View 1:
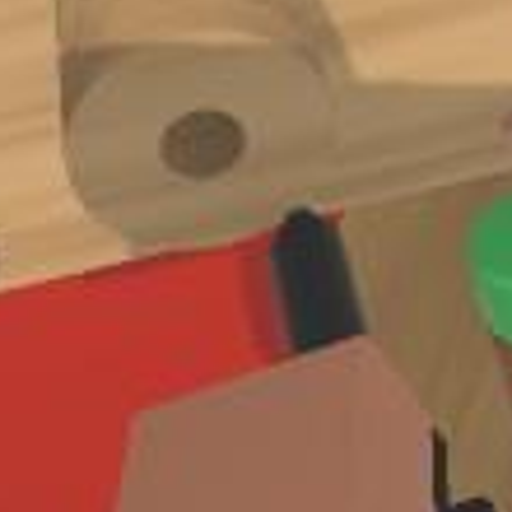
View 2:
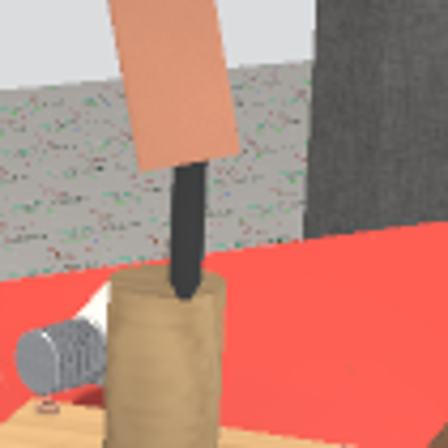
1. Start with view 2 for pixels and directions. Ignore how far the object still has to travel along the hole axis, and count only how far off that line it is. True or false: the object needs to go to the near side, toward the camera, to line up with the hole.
False
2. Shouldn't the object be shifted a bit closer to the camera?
No
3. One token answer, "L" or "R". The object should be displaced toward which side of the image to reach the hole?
L
